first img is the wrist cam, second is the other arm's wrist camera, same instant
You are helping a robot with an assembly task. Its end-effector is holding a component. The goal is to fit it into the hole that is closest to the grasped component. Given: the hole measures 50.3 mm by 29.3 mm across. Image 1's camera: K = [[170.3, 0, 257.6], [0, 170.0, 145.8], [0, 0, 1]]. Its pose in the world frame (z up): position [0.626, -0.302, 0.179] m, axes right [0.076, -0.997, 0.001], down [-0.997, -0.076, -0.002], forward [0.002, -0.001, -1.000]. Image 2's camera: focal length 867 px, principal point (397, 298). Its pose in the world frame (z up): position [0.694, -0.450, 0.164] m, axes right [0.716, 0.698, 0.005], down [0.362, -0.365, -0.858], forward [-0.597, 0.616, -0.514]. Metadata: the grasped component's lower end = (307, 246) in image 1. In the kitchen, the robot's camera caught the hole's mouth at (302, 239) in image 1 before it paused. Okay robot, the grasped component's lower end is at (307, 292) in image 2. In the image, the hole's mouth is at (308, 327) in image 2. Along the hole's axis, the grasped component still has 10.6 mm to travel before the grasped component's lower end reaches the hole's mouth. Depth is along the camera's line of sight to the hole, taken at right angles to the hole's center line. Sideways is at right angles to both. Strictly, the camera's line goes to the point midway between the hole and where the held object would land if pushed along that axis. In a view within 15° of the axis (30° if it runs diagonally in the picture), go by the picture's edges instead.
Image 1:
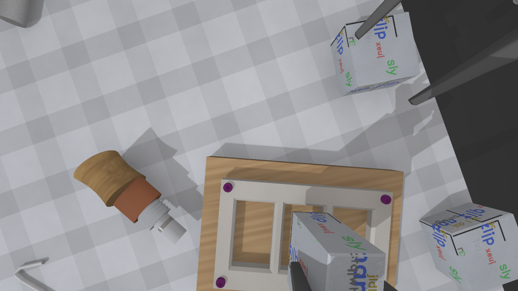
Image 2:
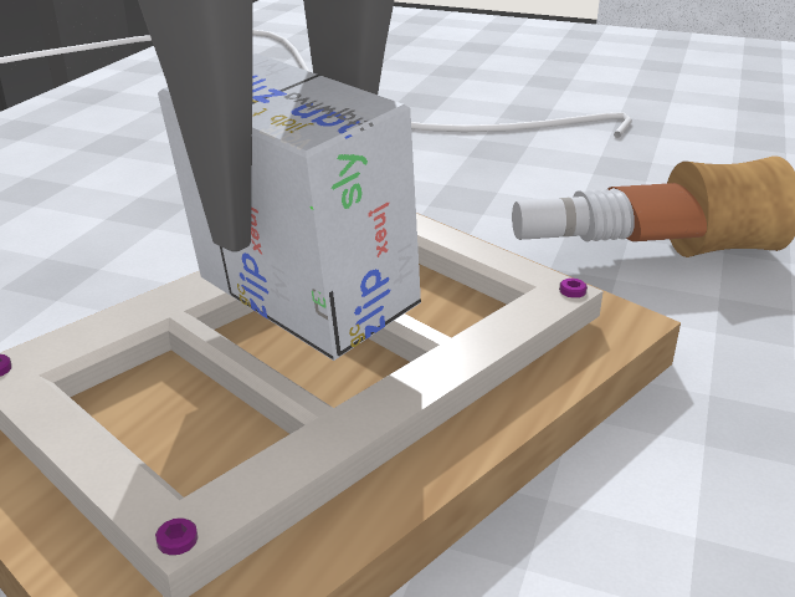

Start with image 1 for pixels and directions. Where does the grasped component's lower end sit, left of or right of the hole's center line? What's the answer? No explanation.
Right
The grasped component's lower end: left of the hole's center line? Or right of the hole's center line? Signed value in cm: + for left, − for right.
-0.13
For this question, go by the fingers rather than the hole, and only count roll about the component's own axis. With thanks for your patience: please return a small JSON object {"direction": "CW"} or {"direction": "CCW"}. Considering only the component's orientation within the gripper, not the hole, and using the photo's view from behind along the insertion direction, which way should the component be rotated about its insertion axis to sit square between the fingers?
{"direction": "CCW"}
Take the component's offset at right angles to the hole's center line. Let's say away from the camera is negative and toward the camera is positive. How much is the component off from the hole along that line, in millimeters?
+0.9 mm
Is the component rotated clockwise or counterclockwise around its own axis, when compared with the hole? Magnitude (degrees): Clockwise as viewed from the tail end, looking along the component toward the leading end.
0°
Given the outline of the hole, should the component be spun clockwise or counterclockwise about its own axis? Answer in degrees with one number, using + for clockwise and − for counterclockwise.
0
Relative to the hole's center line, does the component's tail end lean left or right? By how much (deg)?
6° right
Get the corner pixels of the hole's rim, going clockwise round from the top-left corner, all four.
(285, 204), (324, 207), (319, 274), (280, 271)
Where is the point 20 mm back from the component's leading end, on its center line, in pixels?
(322, 266)
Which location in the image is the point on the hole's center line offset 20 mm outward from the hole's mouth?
(310, 256)
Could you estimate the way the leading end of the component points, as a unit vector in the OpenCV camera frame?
[-0.11, 0.01, 0.99]
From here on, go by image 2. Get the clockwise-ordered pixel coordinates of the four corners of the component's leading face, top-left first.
(206, 279), (285, 236), (415, 306), (334, 360)
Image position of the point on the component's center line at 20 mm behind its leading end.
(296, 217)
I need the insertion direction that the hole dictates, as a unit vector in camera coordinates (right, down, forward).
[0.00, 0.86, 0.51]
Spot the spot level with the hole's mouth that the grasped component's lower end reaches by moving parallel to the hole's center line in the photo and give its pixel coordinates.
(309, 331)
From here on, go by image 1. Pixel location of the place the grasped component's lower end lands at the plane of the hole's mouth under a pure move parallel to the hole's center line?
(303, 237)
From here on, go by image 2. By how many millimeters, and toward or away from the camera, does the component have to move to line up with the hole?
1.6 mm away from the camera.
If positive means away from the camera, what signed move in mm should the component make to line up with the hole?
+1.6 mm
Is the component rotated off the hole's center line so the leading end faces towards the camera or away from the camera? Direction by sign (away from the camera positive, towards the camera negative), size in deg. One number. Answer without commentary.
+5
